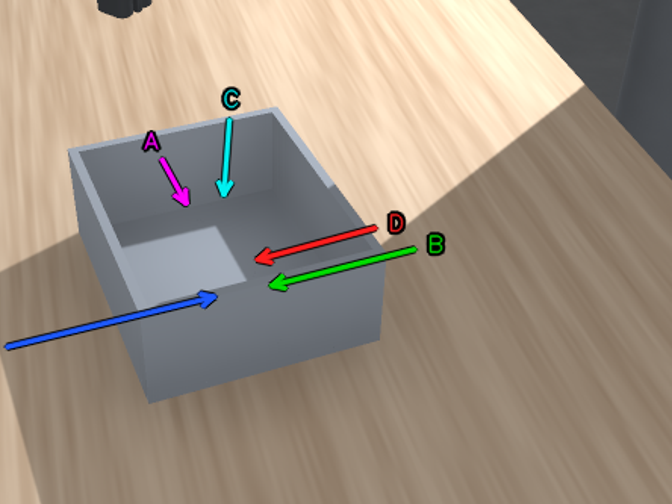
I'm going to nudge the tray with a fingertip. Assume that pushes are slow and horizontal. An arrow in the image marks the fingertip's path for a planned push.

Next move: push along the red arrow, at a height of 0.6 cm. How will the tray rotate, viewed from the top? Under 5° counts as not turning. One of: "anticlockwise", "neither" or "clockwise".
neither
